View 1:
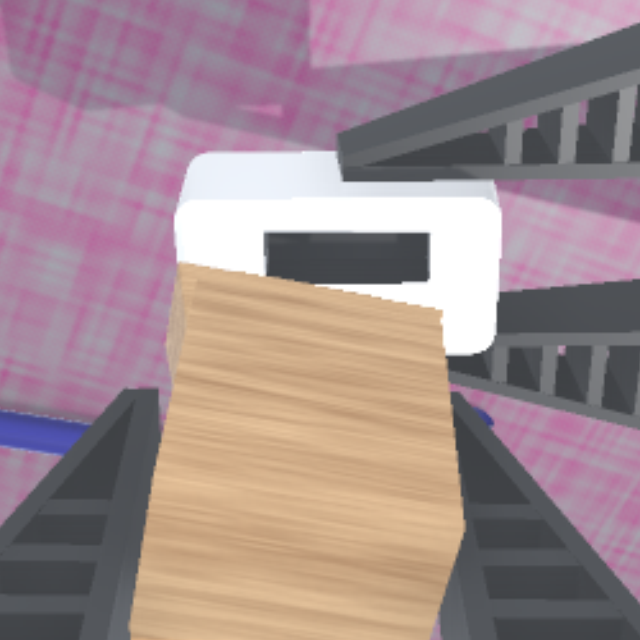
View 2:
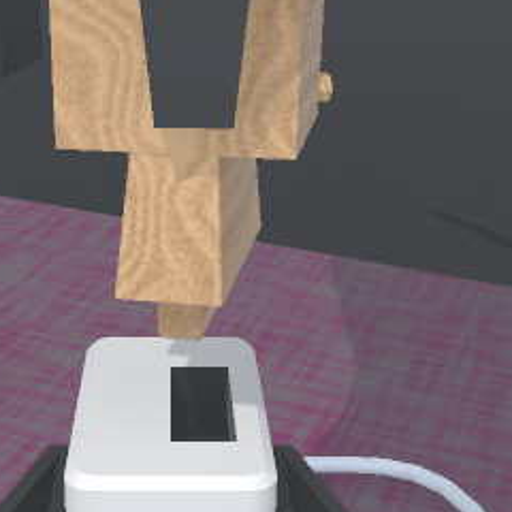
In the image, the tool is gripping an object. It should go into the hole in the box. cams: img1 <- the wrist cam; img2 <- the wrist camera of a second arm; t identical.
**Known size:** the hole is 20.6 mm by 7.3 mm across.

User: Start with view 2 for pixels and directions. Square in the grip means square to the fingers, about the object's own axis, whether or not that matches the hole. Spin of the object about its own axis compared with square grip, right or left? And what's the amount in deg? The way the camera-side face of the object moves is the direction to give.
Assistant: 10° left

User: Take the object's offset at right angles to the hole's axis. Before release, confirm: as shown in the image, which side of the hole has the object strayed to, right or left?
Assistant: Left

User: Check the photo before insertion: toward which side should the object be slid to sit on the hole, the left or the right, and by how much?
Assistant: The right, 1 mm

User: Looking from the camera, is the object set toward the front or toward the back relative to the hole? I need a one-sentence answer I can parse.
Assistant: It is set toward the back.

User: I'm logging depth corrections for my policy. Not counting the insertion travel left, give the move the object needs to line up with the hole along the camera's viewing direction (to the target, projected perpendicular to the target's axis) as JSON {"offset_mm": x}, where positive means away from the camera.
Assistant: {"offset_mm": -5}

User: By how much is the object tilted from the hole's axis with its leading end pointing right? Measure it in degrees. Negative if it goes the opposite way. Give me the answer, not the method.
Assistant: 0

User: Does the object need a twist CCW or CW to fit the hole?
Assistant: It needs a 12° twist CCW.
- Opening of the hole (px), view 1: (347, 258)
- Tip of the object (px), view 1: (305, 299)
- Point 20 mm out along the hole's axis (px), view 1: (345, 340)
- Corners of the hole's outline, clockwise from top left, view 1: (263, 232), (430, 231), (429, 283), (265, 283)
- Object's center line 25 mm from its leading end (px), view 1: (296, 419)
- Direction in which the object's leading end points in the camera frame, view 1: [0.03, -0.51, 0.86]
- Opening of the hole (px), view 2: (201, 401)
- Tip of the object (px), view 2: (194, 313)
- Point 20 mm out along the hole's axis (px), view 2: (203, 236)
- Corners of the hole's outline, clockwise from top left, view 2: (170, 366), (228, 366), (237, 441), (170, 441)
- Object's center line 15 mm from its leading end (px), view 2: (195, 188)
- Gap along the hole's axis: 9 mm
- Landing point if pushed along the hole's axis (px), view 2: (193, 383)
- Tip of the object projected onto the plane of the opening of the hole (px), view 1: (307, 263)

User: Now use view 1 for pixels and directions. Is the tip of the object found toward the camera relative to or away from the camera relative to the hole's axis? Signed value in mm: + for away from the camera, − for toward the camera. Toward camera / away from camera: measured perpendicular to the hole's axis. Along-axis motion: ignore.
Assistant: 1

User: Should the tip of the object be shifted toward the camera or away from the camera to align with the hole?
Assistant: Toward
